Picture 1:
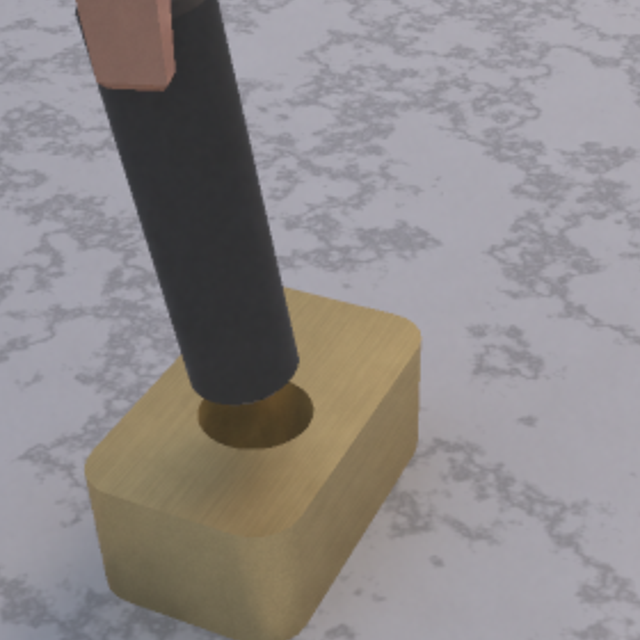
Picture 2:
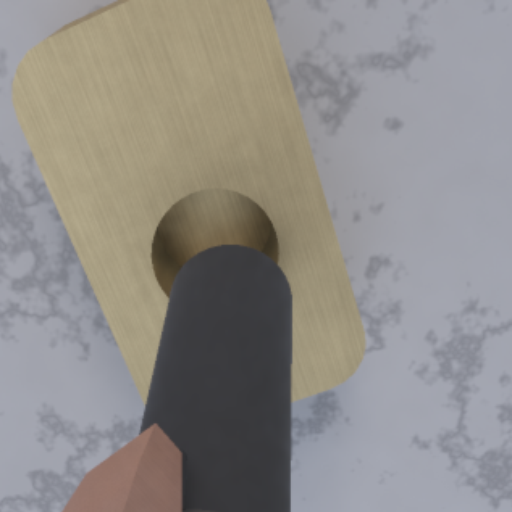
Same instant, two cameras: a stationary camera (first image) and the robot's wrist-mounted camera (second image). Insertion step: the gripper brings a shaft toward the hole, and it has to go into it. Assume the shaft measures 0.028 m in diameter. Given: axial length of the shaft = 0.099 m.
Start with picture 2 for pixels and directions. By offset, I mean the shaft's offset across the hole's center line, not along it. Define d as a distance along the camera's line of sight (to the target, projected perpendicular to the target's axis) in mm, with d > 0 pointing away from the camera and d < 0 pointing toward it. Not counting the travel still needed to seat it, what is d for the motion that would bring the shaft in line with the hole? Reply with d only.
-5.4

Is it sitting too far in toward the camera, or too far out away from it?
Too far out away from it

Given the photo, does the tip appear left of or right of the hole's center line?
Right

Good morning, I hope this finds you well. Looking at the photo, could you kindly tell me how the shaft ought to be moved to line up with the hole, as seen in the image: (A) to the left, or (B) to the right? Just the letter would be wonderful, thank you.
A

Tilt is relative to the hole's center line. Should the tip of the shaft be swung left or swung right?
It should be swung left.

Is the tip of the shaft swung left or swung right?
It's swung right.

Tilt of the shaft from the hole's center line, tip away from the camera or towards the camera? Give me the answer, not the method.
Towards
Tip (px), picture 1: (245, 373)
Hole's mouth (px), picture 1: (255, 411)
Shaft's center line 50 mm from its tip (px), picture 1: (200, 202)
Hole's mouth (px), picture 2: (214, 255)
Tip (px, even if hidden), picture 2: (231, 300)
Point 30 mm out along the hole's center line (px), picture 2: (215, 295)
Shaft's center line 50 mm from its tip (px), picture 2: (217, 417)
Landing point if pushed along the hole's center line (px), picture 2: (229, 277)
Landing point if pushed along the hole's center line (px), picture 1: (250, 426)
